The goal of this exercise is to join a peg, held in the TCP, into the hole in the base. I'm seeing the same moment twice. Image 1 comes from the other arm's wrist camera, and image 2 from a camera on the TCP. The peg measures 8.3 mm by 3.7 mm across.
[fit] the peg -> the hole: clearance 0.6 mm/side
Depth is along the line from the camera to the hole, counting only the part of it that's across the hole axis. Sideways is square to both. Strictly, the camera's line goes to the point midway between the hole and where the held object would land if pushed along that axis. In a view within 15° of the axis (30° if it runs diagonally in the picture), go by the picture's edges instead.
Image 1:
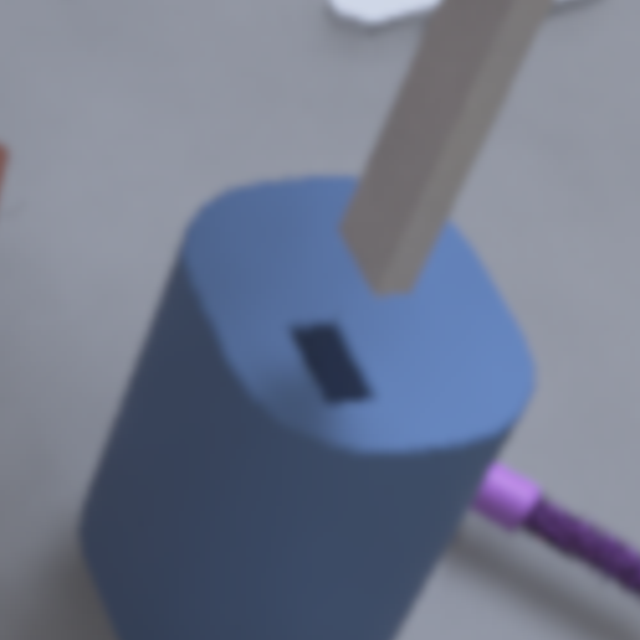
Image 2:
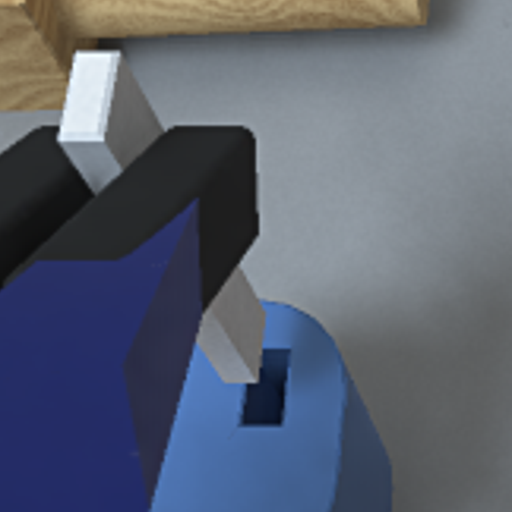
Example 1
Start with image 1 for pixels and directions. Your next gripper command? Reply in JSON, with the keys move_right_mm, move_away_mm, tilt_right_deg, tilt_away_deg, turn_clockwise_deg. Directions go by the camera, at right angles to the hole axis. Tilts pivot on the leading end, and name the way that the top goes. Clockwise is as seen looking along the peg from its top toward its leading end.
{"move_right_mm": 0.3, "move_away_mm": 0.3, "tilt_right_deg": 0, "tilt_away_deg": 0, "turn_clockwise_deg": 0}
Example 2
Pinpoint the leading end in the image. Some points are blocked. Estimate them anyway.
[372, 264]
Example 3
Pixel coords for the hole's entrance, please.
[331, 361]
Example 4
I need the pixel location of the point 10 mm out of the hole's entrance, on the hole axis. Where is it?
[365, 289]
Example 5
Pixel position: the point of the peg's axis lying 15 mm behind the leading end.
[428, 144]
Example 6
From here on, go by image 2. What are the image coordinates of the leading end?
[246, 349]
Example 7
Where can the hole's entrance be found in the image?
[265, 385]
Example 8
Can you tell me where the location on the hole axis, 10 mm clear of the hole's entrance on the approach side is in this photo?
[249, 359]
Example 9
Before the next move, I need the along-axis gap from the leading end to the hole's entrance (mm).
13.4
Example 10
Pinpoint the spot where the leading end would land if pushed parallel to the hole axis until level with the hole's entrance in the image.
[269, 386]
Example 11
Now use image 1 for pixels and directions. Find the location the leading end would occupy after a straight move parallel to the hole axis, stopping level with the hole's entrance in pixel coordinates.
[327, 362]
